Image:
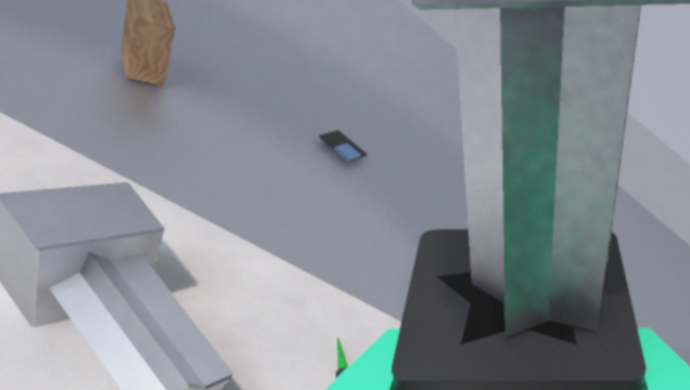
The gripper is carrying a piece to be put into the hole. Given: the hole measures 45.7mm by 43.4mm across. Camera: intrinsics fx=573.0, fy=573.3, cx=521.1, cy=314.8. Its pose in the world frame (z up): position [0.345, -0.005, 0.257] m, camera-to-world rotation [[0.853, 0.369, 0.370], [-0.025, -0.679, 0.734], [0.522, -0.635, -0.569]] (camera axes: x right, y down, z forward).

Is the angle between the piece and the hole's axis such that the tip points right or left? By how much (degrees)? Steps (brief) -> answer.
Tip at (542, 296)
50 mm back along its center line: (550, 110)
If it were straight, that would be at (548, 110)
The difference has a component of 1.3 px right
At about 4.86 px/mm, that's 1.3 / 4.86 = 0.3 mm
Its rear end leans asin(0.3 / 50) = 0° that way
So: 0°
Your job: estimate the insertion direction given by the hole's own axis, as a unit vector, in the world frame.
[0.52, -0.02, -0.85]
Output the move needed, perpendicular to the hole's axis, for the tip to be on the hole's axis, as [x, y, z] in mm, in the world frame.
[-5.3, 1.8, -3.3]
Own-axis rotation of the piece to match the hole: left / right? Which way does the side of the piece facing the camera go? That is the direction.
left
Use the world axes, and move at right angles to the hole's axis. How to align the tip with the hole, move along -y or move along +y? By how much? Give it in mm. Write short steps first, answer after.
Move right ≈ -6.3 mm, along [0.85, -0.05, 0.52]
Move farther from the camera ≈ 1.5 mm, along [0.05, 1.00, 0.01]
y: -6.3 × -0.05 + 1.5 × 1.0 = 1.8 mm
So: +y, 1.8 mm
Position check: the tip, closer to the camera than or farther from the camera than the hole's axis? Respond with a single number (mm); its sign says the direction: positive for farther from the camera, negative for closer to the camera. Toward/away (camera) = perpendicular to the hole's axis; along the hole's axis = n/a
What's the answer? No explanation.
-1.5
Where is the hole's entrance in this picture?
(518, 293)
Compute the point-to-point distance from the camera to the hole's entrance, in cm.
15.3 cm
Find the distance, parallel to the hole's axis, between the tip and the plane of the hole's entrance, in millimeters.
0.2 mm
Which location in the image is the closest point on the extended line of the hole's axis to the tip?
(518, 292)
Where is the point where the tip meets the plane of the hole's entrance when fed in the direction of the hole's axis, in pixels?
(542, 297)
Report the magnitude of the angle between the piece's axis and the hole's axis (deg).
0°
